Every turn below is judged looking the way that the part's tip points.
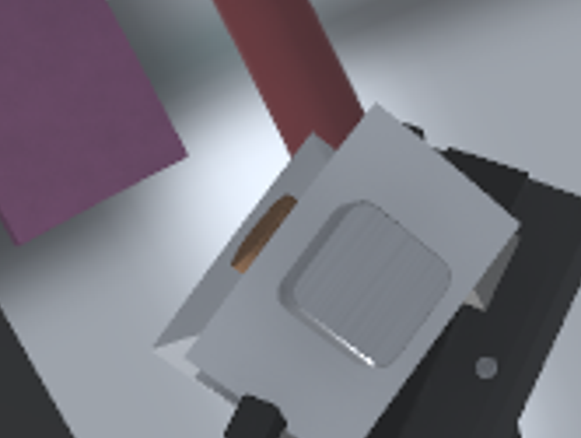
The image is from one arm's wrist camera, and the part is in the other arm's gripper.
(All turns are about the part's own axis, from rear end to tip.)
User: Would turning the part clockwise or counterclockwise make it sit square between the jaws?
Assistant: Clockwise
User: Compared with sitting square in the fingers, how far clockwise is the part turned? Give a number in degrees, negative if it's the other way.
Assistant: -6
